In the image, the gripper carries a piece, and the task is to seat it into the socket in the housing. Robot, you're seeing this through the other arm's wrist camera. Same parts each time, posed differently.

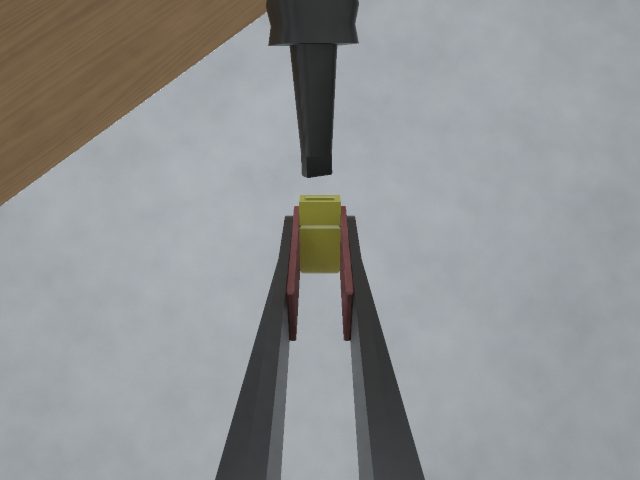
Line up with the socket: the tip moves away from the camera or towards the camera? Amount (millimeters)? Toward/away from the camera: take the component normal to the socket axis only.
1 mm towards

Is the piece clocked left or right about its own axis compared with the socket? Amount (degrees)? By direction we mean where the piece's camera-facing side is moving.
28° right

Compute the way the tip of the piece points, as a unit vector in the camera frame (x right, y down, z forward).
[0.02, 0.93, 0.37]

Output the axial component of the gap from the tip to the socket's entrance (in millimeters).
7

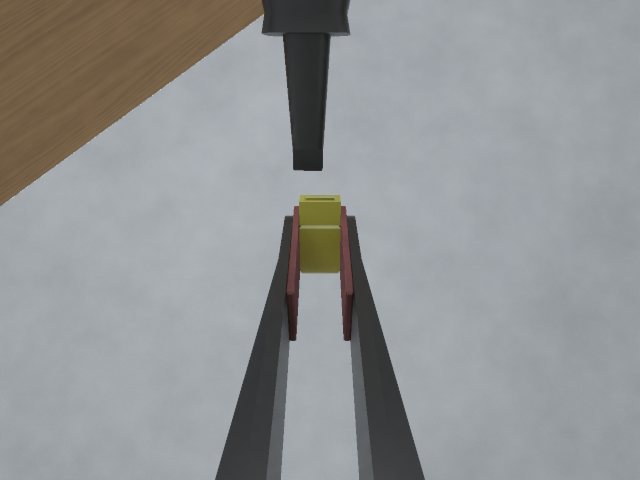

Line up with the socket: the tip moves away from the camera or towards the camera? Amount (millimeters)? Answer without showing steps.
1 mm away

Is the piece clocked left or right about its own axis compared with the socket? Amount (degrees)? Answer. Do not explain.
4° left

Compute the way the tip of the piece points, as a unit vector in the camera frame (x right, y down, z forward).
[0.00, 0.93, 0.37]

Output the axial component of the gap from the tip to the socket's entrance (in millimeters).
9

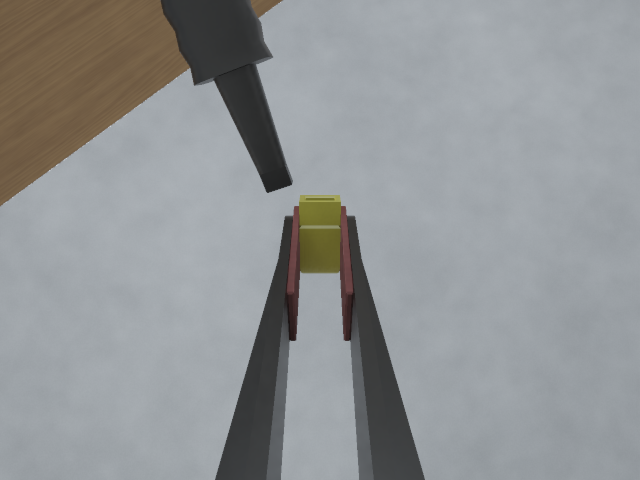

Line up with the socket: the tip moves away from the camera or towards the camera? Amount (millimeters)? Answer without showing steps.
5 mm towards

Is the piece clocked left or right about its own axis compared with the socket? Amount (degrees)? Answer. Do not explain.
2° left

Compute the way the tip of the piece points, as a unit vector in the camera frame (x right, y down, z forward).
[0.33, 0.88, 0.34]

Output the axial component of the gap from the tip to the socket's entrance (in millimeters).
2

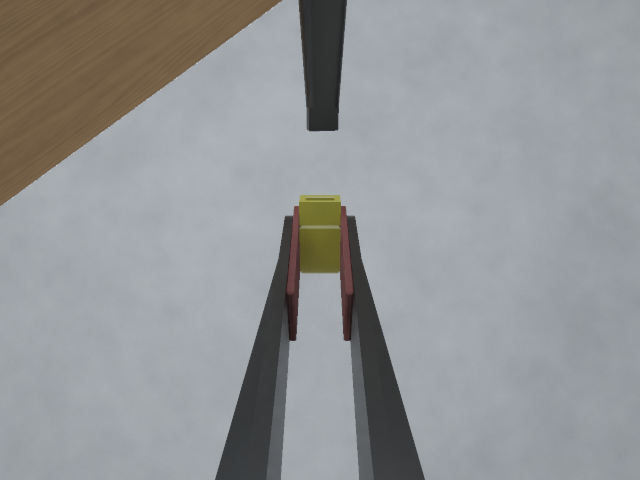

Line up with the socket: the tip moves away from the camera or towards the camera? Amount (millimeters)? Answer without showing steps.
1 mm away

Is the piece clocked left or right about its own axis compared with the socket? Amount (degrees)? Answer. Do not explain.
13° right

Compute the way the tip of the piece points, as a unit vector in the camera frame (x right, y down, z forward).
[0.00, 0.93, 0.37]

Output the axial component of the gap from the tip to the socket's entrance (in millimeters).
20

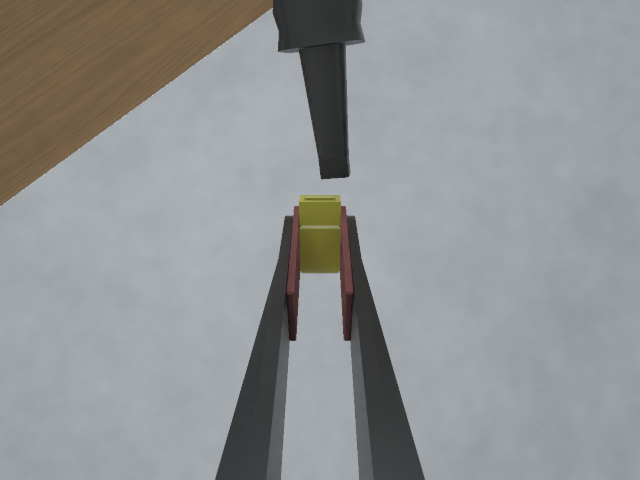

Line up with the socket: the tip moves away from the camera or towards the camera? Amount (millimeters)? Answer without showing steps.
0 mm

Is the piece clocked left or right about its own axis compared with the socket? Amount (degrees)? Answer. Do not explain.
12° left

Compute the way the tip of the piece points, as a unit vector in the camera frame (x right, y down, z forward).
[0.11, 0.93, 0.34]

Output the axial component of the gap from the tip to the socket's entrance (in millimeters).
7

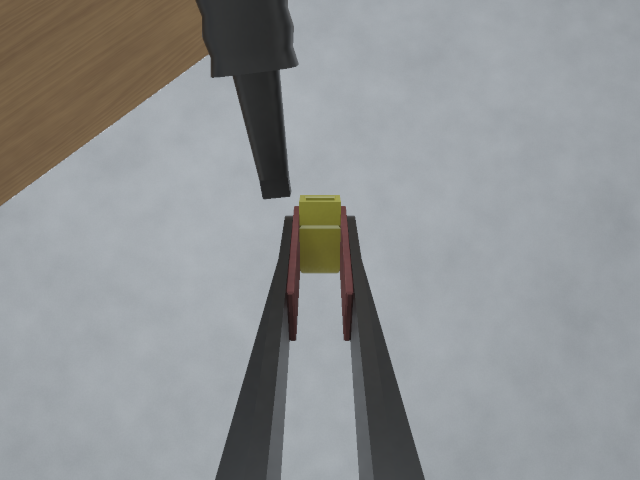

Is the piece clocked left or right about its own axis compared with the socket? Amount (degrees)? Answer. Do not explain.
2° left

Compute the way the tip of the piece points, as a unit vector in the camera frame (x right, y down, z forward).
[0.12, 0.89, 0.43]

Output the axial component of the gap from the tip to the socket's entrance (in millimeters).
1

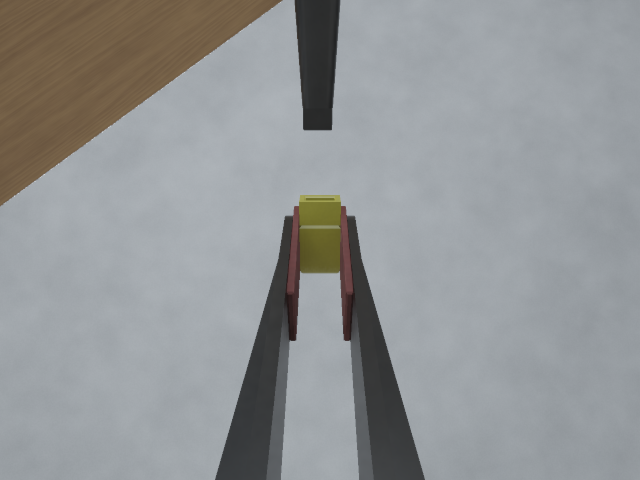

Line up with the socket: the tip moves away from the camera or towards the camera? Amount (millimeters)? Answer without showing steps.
4 mm towards

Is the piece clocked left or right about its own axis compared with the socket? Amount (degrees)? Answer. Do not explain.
1° left

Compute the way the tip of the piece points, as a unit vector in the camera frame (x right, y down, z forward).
[0.00, 0.93, 0.37]

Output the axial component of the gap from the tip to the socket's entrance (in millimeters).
20

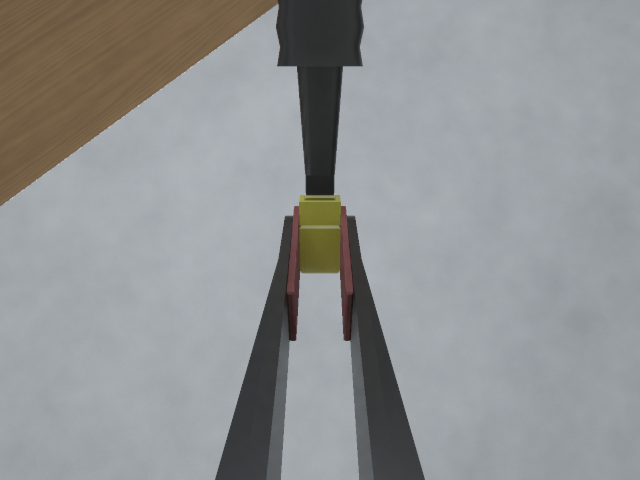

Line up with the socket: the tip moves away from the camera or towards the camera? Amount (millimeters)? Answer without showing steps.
0 mm

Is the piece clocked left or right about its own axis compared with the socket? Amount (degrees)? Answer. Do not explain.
0°

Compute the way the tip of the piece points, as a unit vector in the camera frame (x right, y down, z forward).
[0.00, 0.93, 0.37]

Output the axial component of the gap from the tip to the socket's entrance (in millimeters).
1
